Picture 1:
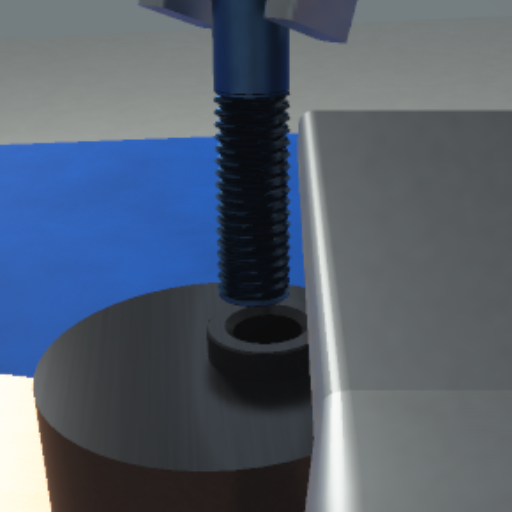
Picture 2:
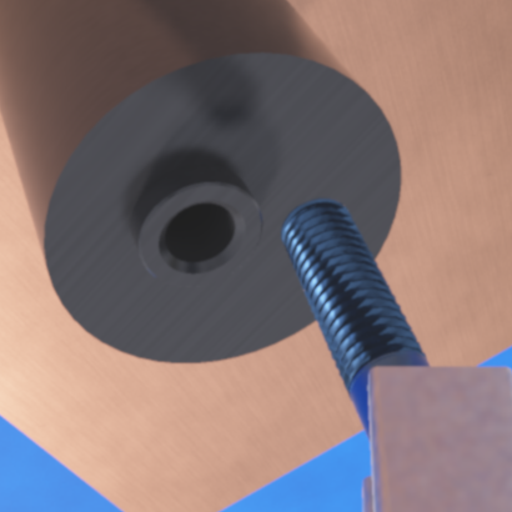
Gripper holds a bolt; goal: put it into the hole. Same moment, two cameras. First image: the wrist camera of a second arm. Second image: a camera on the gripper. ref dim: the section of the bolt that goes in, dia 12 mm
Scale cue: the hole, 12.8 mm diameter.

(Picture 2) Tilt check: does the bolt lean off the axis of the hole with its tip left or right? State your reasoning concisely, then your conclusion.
Tip at (315, 225)
30 mm back along its center line: (380, 361)
If it were straight, that would be at (398, 353)
The difference has a component of 20.2 px left
At about 7.24 px/mm, that's 20.2 / 7.24 = 2.8 mm
Its tail end leans asin(2.8 / 30) = 5° that way, so its tip points right
Answer: right

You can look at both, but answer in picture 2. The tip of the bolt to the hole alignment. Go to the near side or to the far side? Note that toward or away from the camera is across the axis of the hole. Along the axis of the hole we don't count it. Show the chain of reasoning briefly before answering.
Picture 2: tip at (315, 225), hole at (202, 238)
Picture 1: tip at (254, 294), hole at (267, 323)
Let g be the gap along the axis, d the offset away from picture 2's camera, and s the offset to the right in picture 2
s ≈ 17.3 mm
In picture 2 it looks 5.9 mm out along the axis: 0.66 g + 0.75 d - 0.07 s = 5.9
In picture 1 it looks -1.9 mm across the axis (right is positive): -0.96 d - 0.29 s = -1.9
Solving: g = 14.5 mm, d = -3.2 mm
Answer: far side
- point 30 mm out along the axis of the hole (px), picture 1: (260, 168)
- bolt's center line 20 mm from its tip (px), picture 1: (252, 175)
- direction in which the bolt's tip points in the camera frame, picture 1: [0.02, 0.94, 0.35]
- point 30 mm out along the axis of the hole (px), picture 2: (262, 356)
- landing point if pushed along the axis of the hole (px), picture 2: (282, 176)
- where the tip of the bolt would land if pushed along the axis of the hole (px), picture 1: (257, 371)

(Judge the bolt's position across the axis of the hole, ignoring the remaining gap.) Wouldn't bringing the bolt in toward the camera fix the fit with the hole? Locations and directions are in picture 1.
No

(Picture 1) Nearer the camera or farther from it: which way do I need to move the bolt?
Farther from it.
